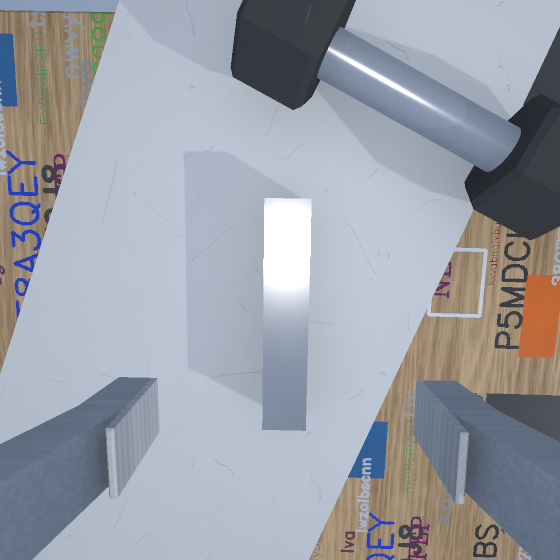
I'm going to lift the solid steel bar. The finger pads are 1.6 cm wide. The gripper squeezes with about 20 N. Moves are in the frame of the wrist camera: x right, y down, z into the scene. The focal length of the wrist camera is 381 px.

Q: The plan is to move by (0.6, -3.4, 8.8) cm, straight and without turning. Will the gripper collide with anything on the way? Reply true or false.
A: false

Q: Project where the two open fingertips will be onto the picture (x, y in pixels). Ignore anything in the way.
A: (226, 282) and (365, 283)

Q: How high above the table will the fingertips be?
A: 3.7 cm

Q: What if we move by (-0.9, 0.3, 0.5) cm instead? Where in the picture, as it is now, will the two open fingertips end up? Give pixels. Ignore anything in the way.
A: (132, 408) and (375, 411)
